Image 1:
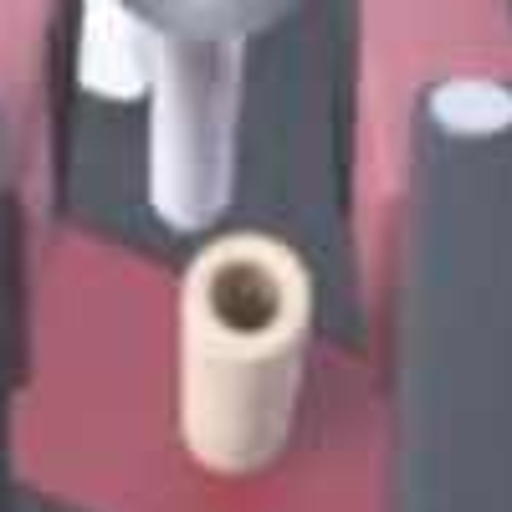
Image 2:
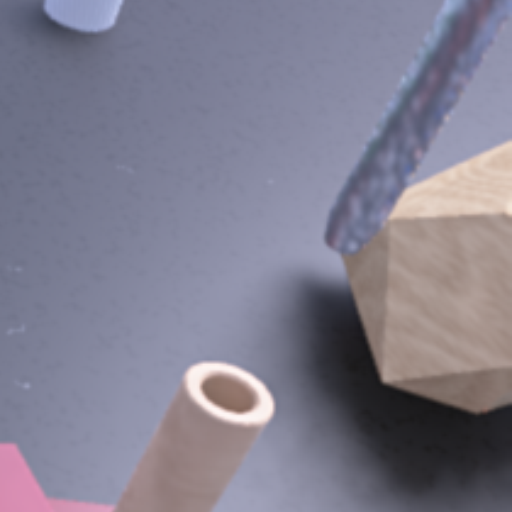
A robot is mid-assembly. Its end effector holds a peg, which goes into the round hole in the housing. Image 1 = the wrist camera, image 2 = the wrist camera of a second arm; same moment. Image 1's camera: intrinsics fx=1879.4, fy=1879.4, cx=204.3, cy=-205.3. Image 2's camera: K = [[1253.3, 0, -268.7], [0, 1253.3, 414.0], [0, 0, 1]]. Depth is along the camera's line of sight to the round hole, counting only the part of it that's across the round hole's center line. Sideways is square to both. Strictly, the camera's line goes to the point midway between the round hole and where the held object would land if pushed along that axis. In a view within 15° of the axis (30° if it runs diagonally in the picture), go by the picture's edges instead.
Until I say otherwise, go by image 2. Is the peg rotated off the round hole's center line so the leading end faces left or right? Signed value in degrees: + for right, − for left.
0
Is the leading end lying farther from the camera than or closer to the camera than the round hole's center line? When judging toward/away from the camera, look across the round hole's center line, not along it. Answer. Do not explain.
farther
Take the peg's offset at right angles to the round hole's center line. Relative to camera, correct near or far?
Near
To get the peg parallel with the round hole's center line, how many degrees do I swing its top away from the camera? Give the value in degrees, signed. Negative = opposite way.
0
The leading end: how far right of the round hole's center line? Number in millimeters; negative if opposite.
3.0
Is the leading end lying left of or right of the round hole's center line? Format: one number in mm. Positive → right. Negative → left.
3.0
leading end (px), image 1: (190, 206)
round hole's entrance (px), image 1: (248, 294)
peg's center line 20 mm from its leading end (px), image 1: (195, 119)
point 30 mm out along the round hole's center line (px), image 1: (259, 185)
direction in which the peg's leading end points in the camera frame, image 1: [-0.03, 0.56, 0.83]
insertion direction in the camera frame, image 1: [-0.02, 0.56, 0.83]
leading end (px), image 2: (341, 243)
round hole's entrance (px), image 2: (229, 392)
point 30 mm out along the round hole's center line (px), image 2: (321, 230)
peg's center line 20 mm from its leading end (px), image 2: (414, 117)
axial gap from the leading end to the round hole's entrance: 26.2 mm
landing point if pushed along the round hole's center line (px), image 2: (259, 381)
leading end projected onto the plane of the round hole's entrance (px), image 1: (188, 300)
